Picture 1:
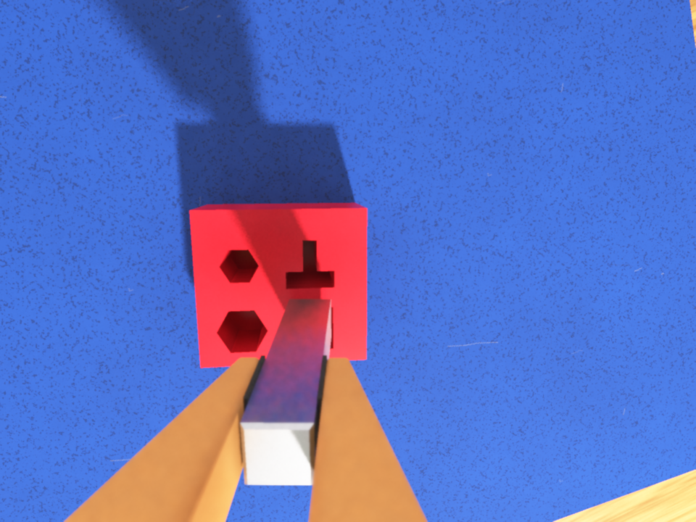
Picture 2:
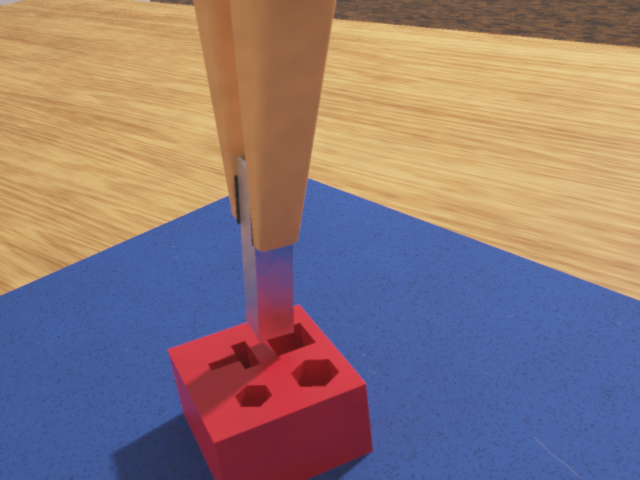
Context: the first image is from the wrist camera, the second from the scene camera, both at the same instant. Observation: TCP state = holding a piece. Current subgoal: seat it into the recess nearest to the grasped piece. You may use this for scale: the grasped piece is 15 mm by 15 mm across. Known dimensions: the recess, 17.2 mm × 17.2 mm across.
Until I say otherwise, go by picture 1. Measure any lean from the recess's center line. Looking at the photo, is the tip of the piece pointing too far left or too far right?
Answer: It's pointing too far right.
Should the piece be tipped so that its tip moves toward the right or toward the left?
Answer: Its tip should move toward the left.
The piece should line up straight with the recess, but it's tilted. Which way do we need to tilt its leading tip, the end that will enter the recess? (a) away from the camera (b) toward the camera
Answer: a
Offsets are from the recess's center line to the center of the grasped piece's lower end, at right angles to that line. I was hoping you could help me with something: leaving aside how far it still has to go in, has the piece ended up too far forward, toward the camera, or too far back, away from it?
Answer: forward
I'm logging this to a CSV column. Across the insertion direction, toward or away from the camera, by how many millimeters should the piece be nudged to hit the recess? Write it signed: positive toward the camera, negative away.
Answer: -7.5
